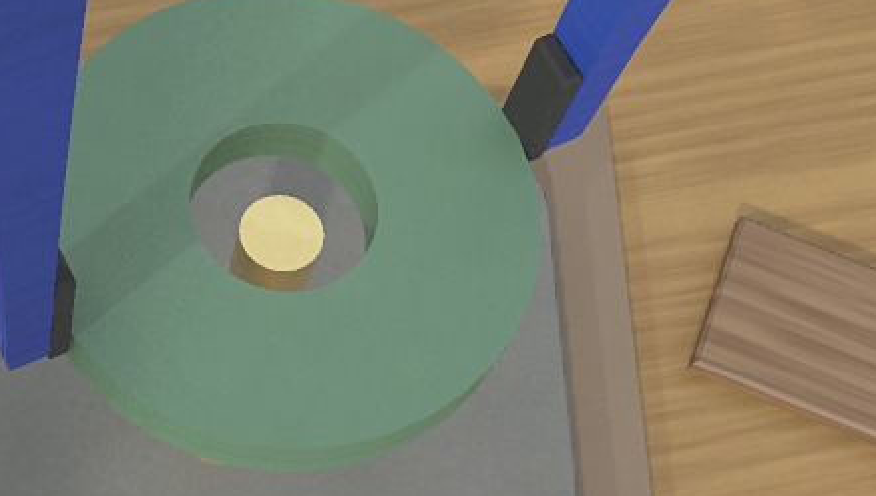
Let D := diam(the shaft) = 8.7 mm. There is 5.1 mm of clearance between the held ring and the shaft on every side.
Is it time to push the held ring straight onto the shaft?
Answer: Yes. It's lined up and straight, so push it straight on.

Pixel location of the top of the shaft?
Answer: (281, 233)

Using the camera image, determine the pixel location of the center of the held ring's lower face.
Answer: (274, 236)

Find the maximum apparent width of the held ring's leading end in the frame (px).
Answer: 499 px

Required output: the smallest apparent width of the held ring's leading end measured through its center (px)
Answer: 440 px

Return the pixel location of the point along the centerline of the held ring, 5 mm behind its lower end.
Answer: (281, 214)

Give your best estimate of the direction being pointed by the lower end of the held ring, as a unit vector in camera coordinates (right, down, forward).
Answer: [-0.03, 0.41, 0.91]

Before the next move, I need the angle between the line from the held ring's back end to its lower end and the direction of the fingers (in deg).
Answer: 0 degrees

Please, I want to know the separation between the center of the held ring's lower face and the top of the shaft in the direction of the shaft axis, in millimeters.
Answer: 0.2 mm

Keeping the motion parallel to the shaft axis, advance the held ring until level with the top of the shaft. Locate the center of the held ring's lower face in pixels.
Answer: (274, 237)
